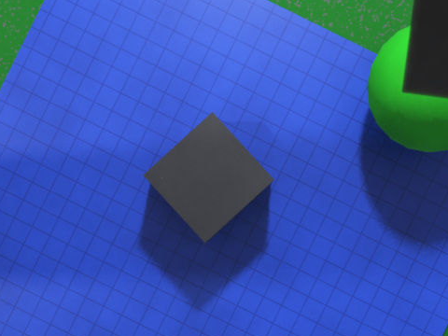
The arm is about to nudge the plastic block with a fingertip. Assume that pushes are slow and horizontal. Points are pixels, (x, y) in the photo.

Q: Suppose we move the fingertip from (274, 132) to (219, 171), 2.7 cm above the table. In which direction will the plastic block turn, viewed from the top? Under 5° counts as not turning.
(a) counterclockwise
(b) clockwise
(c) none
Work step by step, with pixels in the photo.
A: In the photo, it goes mostly left.
The center of mass is at (209, 179).
The push's line passes through the center of mass.
Pushing left, through the center of mass, slides it with almost no turn.
Answer: c
